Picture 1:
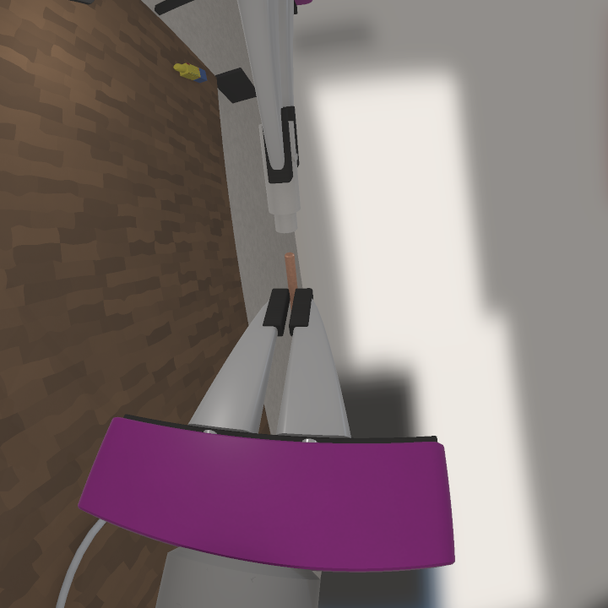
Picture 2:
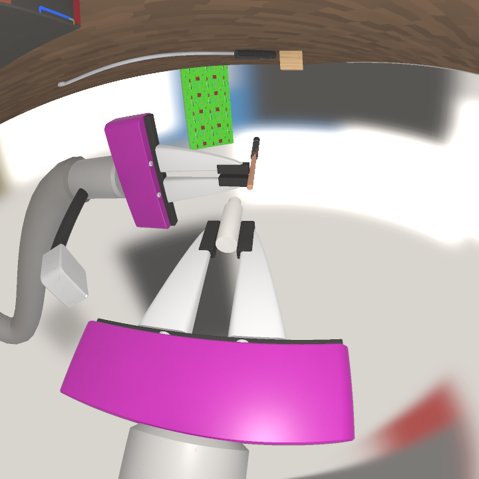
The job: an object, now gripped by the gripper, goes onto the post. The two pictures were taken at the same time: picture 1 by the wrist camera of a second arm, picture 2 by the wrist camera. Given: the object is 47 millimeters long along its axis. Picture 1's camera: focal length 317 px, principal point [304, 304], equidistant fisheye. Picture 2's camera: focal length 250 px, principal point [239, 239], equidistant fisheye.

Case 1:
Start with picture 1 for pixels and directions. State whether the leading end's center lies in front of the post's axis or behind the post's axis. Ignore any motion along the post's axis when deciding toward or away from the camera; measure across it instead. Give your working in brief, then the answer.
Picture 1: leading end at [286, 229], post at [289, 254]
Picture 2: leading end at [234, 201], post at [249, 187]
Let g be the gap along the axis, d the offset away from picture 1's camera, and s the offset to the right in picture 1
s ≈ 0.0 mm
In picture 1 it looks 11.1 mm out along the axis: 0.89 g + 0.46 d = 11.1
In picture 2 it looks -9.7 mm across the axis (right is positive): 0.94 d + 0.34 s = -9.7
Solving: g = 17.8 mm, d = -10.3 mm
Answer: In front
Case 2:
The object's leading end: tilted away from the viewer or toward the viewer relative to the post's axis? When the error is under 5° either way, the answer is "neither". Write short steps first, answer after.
If it were straight, the object would be seen about 67° from end-on
It's seen about 68° from end-on
Its back end leans 68 - 67 = 1° away from the viewer, so its leading end points toward the viewer
Answer: neither
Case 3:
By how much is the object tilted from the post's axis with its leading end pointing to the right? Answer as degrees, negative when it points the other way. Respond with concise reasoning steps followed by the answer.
Leading end at [286, 229]
10 mm back along its center line: [284, 208]
If it were straight, that would be at [284, 208]
The difference has a component of 0.0 px to the right
At about 2.32 px/mm, that's 0.0 / 2.32 = 0.0 mm
Its back end leans asin(0.0 / 10) = 0° that way
Answer: 0
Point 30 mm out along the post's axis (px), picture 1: [283, 197]
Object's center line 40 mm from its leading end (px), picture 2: [228, 237]
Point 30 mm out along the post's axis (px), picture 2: [246, 209]
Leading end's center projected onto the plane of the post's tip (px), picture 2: [237, 189]
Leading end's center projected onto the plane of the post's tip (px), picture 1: [290, 264]
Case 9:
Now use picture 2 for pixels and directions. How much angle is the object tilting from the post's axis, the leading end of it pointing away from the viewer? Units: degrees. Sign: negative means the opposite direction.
0
